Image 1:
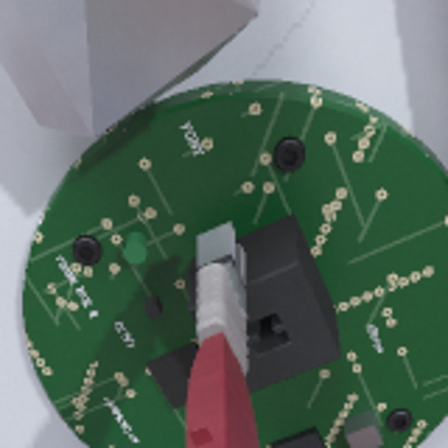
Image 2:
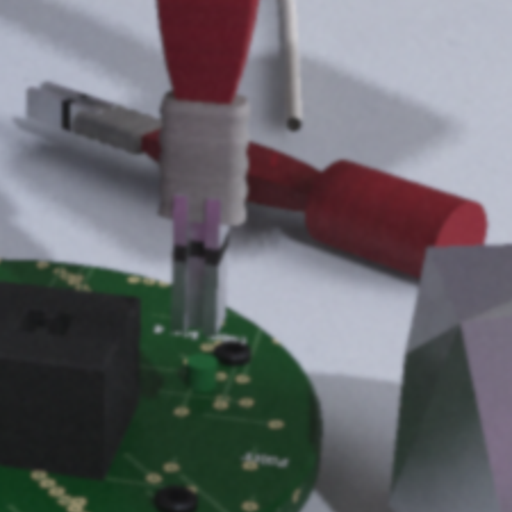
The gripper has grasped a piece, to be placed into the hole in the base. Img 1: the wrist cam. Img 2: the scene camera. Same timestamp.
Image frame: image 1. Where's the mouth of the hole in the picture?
(266, 335)
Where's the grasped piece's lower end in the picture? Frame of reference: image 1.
(221, 243)
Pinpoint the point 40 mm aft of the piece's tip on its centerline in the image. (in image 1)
(223, 429)
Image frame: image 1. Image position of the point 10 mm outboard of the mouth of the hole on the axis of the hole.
(268, 375)
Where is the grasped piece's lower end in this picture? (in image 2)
(198, 324)
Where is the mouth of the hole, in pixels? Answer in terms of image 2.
(45, 321)
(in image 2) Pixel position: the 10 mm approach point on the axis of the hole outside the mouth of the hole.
(44, 238)
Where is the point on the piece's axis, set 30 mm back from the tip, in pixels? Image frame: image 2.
(206, 57)
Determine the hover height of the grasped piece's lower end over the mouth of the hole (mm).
2.1 mm
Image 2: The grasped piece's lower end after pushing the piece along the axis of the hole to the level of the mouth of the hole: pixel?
(197, 342)
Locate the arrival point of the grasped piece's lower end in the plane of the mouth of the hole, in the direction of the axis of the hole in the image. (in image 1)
(221, 235)
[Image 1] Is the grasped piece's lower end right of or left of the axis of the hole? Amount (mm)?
Left, 6.2 mm
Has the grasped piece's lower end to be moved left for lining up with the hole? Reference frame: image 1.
No
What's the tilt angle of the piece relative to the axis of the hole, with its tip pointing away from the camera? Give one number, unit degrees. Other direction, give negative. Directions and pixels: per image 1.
0
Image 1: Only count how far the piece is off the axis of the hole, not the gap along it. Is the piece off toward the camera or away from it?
toward
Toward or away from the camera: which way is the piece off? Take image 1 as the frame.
Toward the camera
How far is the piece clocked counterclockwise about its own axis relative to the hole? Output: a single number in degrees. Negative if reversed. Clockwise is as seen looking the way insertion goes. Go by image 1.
-1
